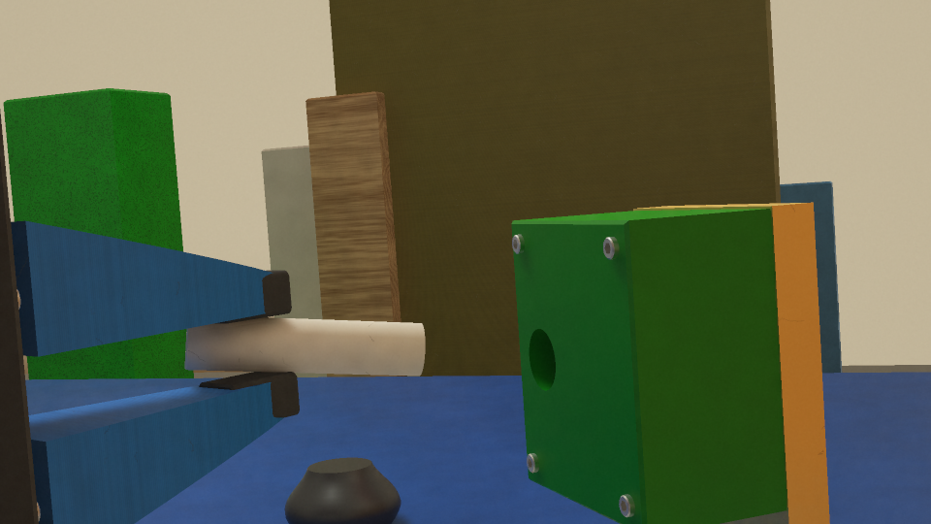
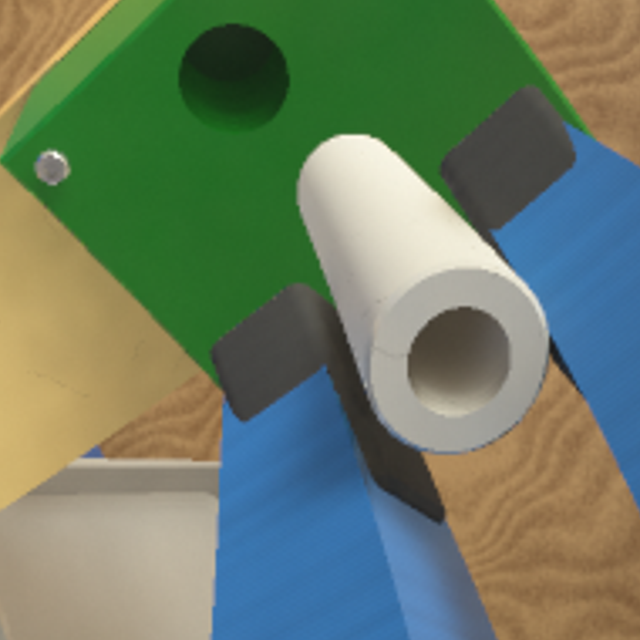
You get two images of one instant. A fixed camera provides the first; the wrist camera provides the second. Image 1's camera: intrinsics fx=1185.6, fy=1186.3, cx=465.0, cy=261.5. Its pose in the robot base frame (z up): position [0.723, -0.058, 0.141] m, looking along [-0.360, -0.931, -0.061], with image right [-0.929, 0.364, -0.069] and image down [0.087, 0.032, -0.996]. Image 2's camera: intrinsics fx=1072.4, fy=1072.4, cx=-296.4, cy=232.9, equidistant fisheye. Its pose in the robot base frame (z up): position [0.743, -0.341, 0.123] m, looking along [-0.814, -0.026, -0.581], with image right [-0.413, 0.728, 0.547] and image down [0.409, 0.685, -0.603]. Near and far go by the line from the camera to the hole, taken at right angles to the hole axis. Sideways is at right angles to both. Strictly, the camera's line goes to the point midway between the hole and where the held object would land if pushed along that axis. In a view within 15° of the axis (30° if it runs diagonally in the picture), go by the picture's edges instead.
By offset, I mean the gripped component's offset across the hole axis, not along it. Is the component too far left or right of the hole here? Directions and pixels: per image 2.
right

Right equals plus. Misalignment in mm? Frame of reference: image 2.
10.4 mm

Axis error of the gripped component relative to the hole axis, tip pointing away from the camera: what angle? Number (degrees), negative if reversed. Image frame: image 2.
10.9

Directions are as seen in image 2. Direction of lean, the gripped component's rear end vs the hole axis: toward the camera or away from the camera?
toward
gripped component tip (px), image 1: (420,349)
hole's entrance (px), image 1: (542,359)
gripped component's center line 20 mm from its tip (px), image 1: (327,346)
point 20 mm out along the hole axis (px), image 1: (462,369)
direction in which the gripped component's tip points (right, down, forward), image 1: [0.97, 0.05, 0.23]
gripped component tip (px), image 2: (352,192)
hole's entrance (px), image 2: (234,79)
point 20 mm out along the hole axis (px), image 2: (240,131)
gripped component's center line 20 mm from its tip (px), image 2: (383,239)
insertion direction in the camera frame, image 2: [0.41, -0.41, 0.81]
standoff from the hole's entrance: 32.8 mm
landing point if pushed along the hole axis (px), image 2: (318,93)
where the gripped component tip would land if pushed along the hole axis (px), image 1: (556,333)

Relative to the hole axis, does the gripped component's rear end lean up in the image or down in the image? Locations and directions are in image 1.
up

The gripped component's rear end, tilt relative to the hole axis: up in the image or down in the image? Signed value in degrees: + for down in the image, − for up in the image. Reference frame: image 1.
-8.6
